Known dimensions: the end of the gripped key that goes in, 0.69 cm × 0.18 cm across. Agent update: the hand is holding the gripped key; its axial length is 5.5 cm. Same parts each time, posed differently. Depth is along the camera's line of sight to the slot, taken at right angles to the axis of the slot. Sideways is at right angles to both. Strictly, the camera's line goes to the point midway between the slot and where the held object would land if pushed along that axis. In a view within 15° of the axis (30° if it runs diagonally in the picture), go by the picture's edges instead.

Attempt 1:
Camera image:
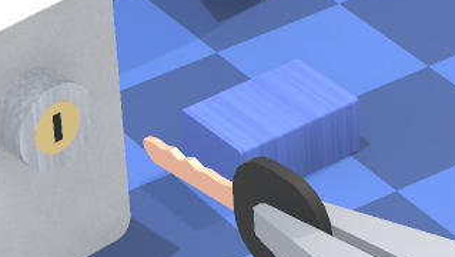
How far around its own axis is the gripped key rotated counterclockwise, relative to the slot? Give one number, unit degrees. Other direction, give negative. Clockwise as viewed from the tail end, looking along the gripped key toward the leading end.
0
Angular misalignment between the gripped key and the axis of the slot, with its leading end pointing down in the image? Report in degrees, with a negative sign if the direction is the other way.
0
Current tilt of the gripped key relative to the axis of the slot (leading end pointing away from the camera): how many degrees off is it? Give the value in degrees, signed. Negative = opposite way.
0
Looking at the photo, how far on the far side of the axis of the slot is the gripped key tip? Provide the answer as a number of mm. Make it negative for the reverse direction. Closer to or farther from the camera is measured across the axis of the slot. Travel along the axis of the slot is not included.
-9
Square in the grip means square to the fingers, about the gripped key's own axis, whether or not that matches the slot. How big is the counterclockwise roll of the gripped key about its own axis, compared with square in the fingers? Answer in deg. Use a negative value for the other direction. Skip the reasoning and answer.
0
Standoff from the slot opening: 32 mm

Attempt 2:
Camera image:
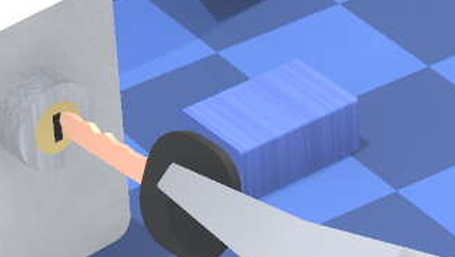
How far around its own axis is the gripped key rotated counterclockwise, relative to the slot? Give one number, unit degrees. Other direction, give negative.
-21
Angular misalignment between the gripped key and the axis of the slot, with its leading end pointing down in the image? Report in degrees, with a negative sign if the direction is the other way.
0
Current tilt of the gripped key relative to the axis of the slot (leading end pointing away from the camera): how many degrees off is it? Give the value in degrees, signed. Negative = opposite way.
-2
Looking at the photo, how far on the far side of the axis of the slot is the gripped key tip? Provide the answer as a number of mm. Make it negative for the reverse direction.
-1
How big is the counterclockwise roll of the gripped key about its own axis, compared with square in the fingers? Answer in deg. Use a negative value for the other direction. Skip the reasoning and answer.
30
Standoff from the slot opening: 1 mm
